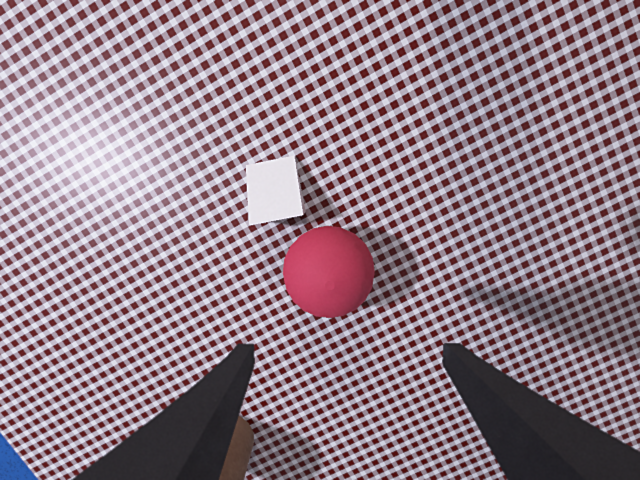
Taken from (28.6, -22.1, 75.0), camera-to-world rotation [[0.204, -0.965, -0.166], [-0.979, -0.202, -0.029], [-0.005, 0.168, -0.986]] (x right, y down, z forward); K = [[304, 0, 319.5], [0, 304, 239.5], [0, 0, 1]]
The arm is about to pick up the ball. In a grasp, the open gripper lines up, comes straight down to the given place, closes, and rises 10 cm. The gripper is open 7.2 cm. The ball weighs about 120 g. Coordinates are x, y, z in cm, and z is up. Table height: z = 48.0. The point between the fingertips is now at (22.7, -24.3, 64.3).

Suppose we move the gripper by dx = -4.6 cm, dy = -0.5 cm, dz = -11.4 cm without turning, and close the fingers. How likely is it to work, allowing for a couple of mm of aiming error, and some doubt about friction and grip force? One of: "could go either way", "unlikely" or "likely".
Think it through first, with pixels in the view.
Open fingertips: (283, 329) and (375, 329)
Their height above the table: 4.9 cm
Way in: clear.
Between the pads: nothing. They close 0.5 cm to the side of it.
Answer: unlikely

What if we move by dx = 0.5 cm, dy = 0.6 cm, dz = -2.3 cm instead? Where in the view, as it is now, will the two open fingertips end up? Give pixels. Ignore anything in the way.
(253, 314) and (411, 313)

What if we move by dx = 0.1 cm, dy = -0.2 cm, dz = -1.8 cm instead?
(268, 331) and (432, 331)

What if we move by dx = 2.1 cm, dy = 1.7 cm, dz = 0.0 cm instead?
(219, 292) and (414, 291)

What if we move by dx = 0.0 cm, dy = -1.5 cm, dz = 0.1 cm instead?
(291, 361) and (480, 361)

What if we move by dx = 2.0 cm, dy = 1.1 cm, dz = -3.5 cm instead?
(254, 273) and (402, 273)

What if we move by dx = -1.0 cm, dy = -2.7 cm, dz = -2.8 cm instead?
(318, 352) and (467, 351)

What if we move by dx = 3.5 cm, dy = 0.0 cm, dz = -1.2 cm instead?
(275, 260) and (454, 259)

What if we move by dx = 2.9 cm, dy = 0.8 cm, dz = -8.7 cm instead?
(278, 239) and (389, 238)
